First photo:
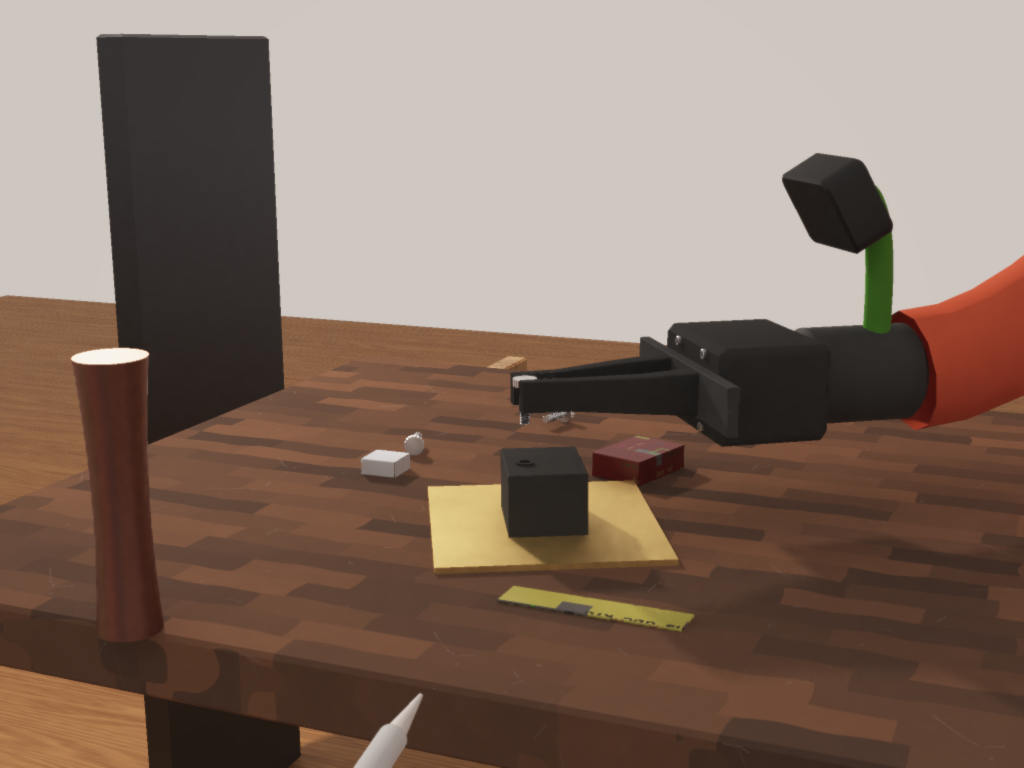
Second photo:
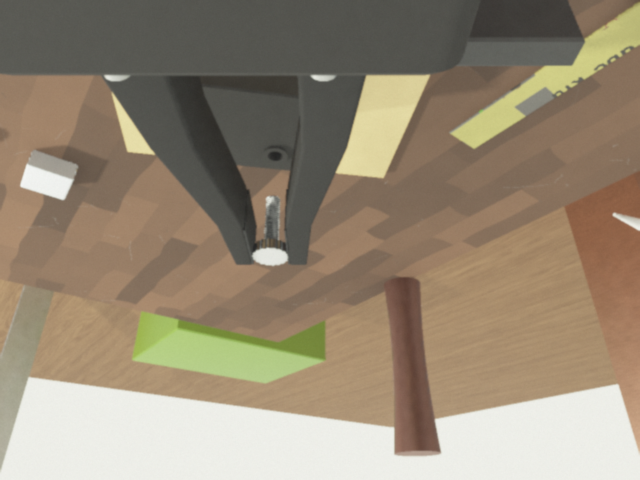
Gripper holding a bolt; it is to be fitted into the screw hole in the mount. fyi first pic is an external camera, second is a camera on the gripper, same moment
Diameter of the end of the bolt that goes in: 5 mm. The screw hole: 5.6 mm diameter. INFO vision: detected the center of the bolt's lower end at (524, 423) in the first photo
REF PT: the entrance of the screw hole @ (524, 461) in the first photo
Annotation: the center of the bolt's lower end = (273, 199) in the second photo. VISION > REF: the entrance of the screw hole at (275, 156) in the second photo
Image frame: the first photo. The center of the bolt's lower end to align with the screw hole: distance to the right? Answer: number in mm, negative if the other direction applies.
0.0

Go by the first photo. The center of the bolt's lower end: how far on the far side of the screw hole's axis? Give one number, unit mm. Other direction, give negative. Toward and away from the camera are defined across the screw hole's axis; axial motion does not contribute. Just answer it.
-0.2
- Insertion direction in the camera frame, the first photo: [0.01, 0.97, 0.23]
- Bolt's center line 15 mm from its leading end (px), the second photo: (271, 235)
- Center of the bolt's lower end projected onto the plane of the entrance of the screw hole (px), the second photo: (275, 156)
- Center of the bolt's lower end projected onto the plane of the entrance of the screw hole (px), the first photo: (525, 461)
